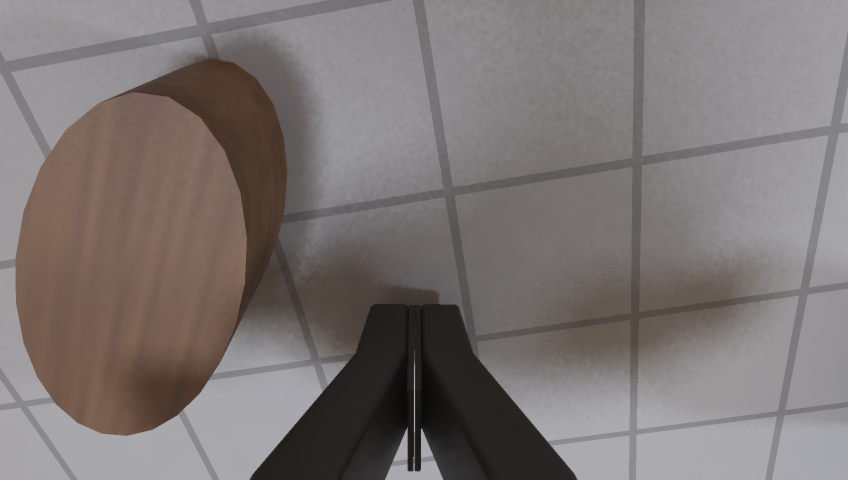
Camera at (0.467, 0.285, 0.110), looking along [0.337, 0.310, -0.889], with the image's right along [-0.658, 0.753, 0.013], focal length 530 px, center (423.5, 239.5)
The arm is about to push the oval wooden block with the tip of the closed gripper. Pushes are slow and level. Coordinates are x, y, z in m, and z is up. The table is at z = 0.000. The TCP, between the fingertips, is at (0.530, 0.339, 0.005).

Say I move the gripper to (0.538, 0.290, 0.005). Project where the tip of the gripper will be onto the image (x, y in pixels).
(226, 249)

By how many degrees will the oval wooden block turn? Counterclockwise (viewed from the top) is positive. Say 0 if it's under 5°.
0

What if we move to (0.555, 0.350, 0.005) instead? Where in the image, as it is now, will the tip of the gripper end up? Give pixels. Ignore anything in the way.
(387, 420)

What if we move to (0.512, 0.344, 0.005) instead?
(481, 308)

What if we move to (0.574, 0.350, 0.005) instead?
(344, 458)
